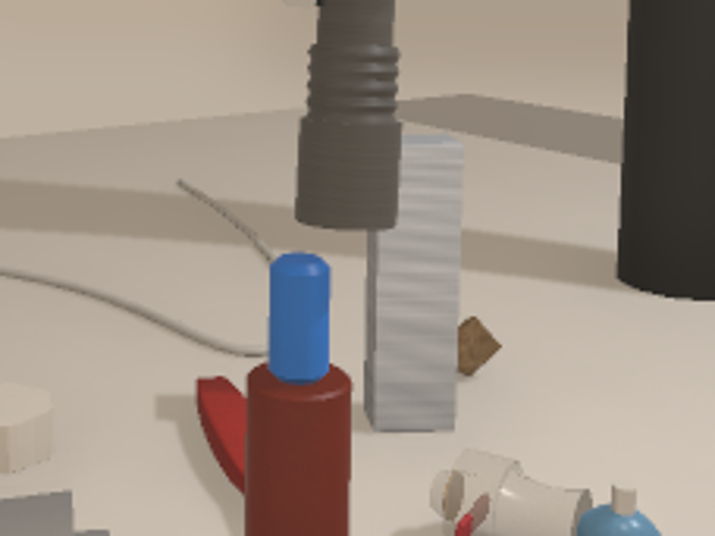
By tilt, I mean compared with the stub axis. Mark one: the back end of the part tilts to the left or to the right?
right
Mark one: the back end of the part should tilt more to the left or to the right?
left
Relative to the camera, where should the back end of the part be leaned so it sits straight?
Toward the camera
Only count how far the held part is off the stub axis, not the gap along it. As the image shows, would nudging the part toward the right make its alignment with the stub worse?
Yes
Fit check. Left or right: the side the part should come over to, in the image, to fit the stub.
Left
